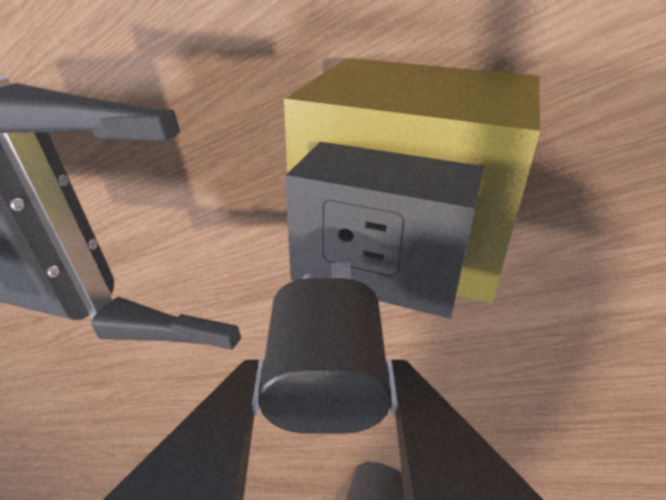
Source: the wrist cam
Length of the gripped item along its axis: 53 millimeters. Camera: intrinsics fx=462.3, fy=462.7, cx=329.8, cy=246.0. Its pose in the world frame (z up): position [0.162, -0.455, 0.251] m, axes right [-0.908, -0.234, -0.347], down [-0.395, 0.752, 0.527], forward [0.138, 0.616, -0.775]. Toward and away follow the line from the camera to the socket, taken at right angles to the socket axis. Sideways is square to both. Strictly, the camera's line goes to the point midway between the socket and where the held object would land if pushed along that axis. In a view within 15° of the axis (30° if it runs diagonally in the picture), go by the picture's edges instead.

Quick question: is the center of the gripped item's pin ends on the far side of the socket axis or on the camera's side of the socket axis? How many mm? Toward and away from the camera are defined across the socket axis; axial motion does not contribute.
Far side, 10.7 mm

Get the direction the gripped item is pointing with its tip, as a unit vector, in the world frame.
[0.34, 0.07, -0.94]

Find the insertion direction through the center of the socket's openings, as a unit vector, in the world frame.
[0.00, 0.00, -1.00]

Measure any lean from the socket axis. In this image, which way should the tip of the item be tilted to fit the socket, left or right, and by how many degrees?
Right, 19 degrees

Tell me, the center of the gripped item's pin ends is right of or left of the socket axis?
Left

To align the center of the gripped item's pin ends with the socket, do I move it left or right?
Right

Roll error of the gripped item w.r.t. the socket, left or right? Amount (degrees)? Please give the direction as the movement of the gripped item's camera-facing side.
0°

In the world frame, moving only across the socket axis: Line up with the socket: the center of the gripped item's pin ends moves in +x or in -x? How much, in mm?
-x, 5.2 mm

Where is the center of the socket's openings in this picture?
(361, 239)

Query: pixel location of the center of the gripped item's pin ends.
(326, 278)

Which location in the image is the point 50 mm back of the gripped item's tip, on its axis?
(324, 397)

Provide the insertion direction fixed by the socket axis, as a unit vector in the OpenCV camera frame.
[0.35, -0.53, 0.78]

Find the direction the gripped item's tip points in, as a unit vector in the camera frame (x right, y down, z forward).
[0.00, -0.58, 0.82]

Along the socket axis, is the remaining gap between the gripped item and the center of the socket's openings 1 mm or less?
No

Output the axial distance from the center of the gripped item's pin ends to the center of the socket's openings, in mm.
16.2 mm

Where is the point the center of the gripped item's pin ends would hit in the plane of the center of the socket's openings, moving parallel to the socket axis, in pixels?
(341, 253)

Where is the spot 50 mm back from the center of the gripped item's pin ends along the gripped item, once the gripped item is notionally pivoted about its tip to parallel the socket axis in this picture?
(260, 385)
